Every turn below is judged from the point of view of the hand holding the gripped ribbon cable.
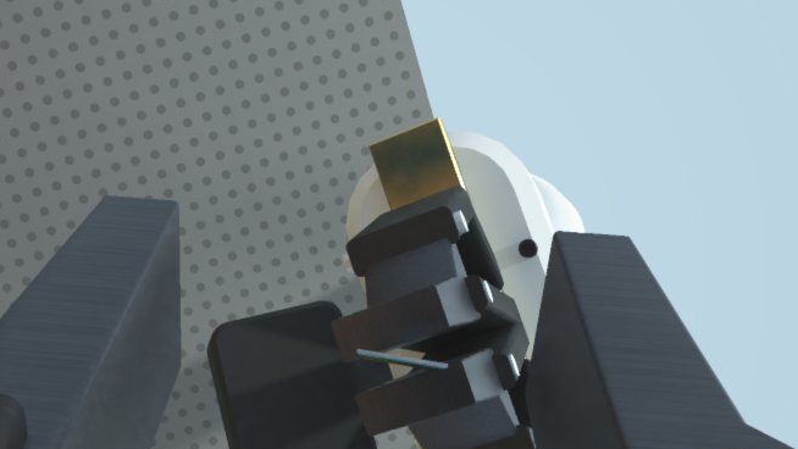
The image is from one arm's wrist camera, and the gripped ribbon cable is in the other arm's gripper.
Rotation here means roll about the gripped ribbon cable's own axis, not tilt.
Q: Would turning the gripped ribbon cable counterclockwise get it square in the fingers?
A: no
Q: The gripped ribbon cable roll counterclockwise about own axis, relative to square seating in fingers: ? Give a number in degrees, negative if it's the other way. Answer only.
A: 28.1
